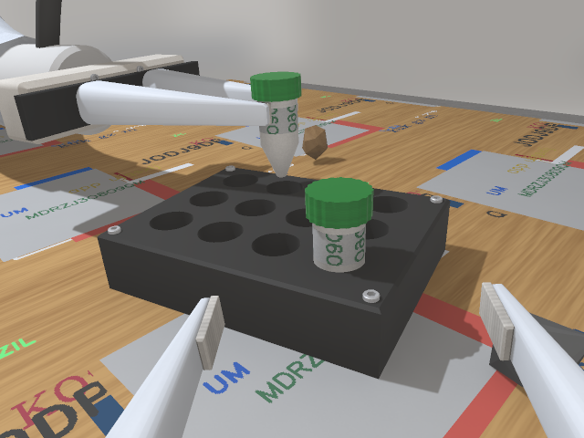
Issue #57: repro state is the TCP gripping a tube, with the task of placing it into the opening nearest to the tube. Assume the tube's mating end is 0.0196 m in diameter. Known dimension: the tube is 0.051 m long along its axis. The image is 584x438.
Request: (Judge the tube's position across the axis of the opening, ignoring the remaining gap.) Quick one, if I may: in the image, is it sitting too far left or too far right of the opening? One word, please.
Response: left
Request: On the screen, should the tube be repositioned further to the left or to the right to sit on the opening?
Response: It should be repositioned further to the right.
